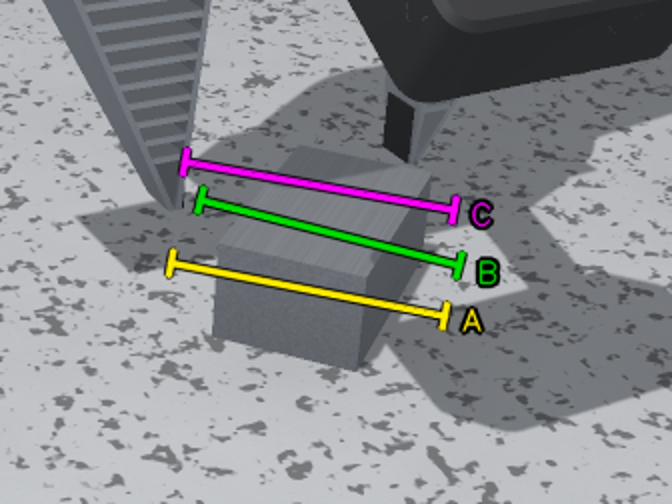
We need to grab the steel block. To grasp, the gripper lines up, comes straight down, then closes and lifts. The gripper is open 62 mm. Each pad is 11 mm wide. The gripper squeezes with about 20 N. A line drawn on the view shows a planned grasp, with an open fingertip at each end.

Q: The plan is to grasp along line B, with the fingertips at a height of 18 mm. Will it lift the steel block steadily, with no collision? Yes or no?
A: Yes
